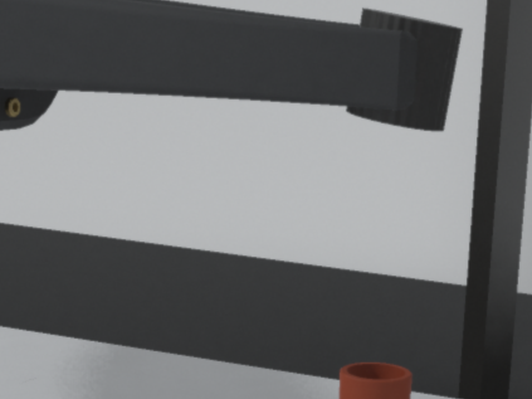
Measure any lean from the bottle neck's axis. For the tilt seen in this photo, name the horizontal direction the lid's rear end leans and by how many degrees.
Right, 7°
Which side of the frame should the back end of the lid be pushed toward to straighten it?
Left
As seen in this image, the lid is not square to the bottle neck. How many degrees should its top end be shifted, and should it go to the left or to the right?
7 degrees, to the left
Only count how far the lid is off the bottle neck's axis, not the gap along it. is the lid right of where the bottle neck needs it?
yes
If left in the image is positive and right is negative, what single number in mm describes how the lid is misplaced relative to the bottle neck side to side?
-1.4 mm
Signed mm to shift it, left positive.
1.4 mm
